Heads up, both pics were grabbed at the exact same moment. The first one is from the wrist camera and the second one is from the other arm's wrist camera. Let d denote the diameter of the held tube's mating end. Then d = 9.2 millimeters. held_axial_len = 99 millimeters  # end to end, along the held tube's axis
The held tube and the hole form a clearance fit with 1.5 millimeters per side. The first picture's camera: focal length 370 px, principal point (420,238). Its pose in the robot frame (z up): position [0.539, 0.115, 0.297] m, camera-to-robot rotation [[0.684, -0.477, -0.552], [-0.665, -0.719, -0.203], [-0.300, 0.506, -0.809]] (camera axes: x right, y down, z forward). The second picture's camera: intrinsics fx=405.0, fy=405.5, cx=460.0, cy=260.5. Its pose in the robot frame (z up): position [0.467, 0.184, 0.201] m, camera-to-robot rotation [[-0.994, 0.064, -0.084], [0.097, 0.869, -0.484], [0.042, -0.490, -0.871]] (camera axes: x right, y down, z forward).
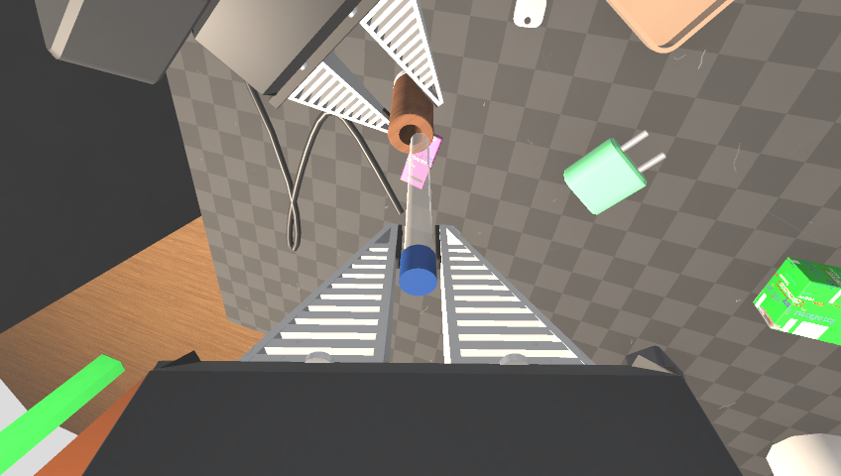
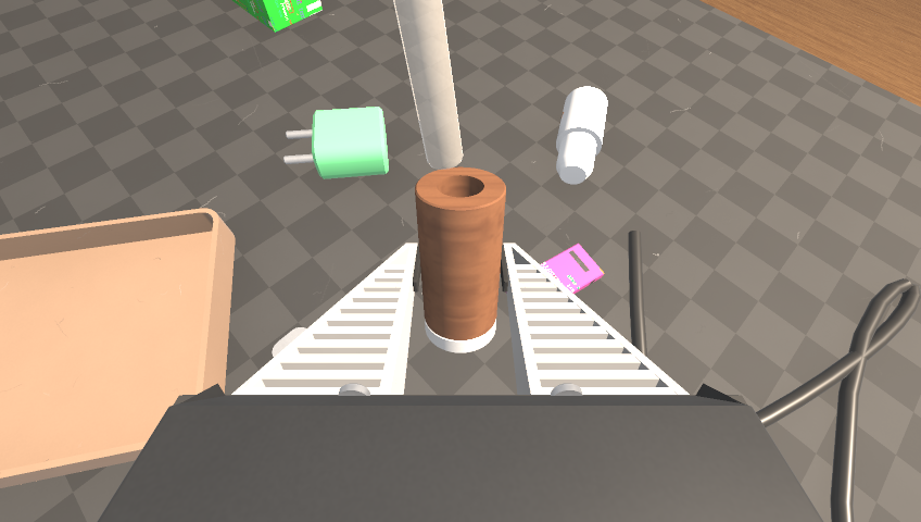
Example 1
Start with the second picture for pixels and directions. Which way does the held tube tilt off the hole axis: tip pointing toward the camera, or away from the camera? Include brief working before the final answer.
If it were straight, the held tube would be seen about 67° from end-on
It's seen about 59° from end-on
Its tail end leans 67 - 59 = 8° toward the camera, so its tip points away from the camera
Answer: Away

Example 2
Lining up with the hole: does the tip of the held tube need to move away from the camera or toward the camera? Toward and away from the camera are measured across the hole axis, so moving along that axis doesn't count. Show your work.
The second picture: tip at (445,160), hole at (460,185)
The first picture: tip at (419,140), hole at (410,135)
Let g be the gap along the axis, d the offset away from the second picture's camera, and s the offset to the right in the second picture
s ≈ -3.7 mm
In the second picture it looks 6.2 mm out along the axis: 0.89 g + 0.45 d + 0.01 s = 6.2
In the first picture it looks 4.5 mm across the axis (right is positive): 0.71 d - 0.7 s = 4.5
Solving: g = 5.6 mm, d = 2.7 mm
Answer: Toward
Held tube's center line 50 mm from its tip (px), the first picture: (419,192)
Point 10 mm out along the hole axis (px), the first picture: (410,146)
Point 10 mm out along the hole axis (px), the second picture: (460,147)
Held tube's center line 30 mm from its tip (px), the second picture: (422,29)
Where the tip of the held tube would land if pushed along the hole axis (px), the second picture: (446,181)
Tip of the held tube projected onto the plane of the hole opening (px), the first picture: (419,134)

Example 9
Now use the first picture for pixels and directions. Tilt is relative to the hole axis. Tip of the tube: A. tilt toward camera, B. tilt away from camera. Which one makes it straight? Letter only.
A
